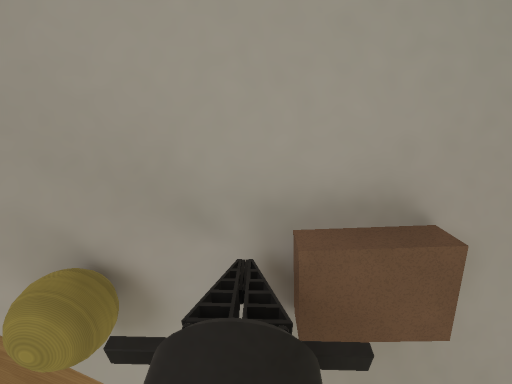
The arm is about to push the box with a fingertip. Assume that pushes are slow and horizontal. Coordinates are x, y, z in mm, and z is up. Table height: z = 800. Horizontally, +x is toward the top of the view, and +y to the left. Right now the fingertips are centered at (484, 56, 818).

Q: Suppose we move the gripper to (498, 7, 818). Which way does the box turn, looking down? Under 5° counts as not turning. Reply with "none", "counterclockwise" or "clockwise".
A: clockwise

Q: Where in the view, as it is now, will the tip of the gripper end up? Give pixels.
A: (333, 244)

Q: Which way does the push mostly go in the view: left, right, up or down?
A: right

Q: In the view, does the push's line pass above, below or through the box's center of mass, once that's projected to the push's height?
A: Above it
